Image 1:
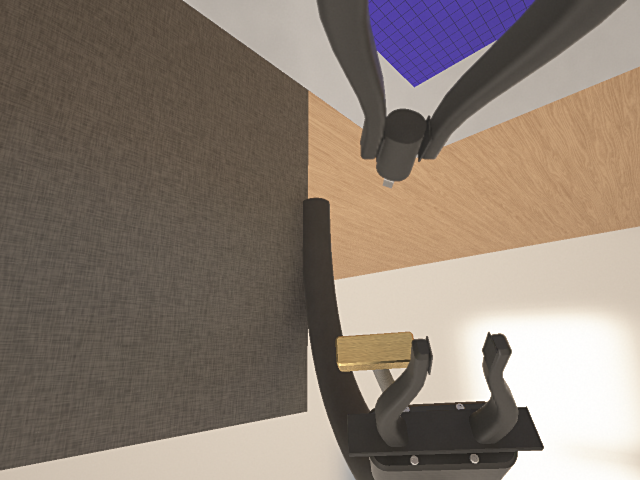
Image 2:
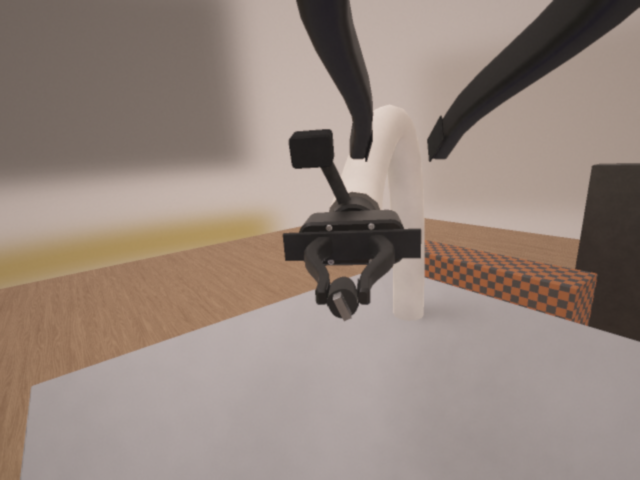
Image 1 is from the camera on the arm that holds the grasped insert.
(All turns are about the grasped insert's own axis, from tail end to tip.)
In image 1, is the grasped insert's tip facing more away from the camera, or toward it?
Away

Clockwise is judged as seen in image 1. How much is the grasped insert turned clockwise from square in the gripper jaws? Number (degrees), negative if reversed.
23
